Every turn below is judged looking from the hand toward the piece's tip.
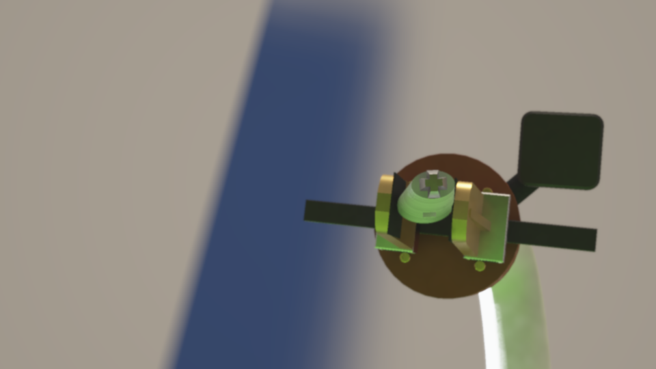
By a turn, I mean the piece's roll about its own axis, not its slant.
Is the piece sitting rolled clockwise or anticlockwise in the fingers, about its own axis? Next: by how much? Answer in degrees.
9 deg clockwise

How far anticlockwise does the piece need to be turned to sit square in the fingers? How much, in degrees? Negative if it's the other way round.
9
